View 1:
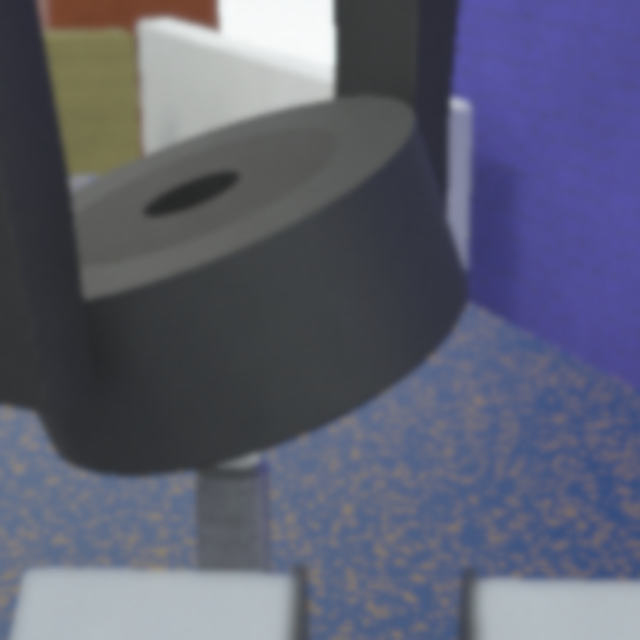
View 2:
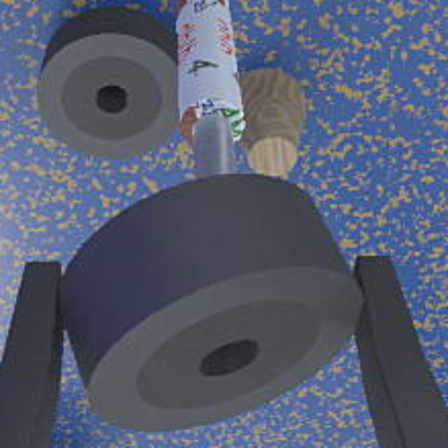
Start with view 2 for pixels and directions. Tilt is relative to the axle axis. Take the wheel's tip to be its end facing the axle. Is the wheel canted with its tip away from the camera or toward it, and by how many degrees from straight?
Tip toward the camera, 12.6°

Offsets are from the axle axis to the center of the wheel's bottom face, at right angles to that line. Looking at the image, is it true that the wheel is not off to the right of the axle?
Yes

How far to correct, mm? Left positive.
-5 mm

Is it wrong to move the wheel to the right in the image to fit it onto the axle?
No

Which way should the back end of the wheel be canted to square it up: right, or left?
It should be canted left.

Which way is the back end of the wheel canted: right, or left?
It's canted right.
